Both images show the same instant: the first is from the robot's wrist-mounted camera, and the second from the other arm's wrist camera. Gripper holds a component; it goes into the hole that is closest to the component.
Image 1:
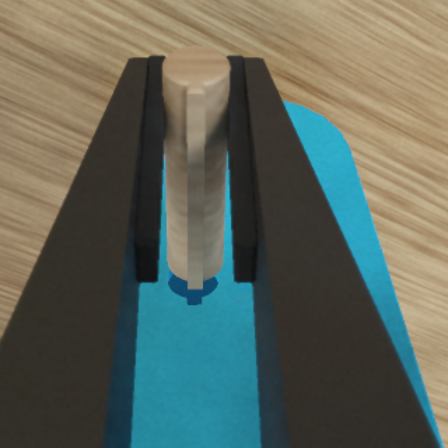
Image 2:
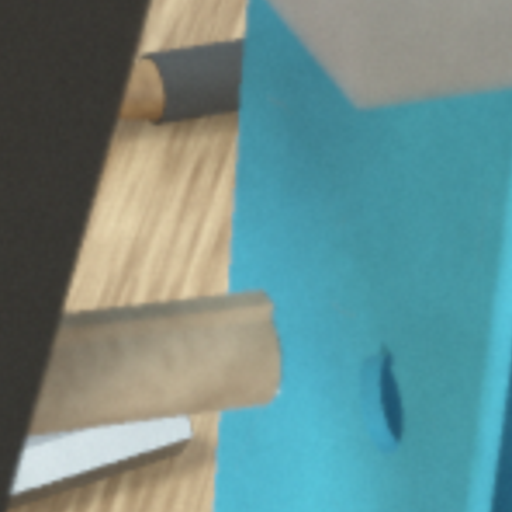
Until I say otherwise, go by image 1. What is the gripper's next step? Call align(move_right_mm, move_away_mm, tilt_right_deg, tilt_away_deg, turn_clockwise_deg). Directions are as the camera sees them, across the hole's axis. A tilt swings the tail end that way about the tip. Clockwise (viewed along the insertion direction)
align(-0.3, 6.3, 0, 3, -3)
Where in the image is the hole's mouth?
[193, 278]
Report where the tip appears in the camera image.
[195, 261]
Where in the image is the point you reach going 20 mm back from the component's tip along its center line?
[195, 148]
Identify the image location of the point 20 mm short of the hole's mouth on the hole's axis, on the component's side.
[192, 173]
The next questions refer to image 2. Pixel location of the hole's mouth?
[380, 404]
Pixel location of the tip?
[263, 353]
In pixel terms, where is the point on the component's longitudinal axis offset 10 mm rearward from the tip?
[134, 369]
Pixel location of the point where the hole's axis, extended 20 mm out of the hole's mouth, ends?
[132, 450]
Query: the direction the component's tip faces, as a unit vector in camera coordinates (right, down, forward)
[0.90, -0.17, 0.41]
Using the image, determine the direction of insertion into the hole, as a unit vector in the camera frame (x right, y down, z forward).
[0.90, -0.20, 0.38]
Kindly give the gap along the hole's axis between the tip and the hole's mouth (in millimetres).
10 mm
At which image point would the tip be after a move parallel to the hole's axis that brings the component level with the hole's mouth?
[388, 331]
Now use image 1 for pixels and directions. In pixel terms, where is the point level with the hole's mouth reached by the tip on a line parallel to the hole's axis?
[195, 312]
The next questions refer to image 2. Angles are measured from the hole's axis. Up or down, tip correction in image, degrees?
Up 2.4°
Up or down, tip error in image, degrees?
Down 2.4°
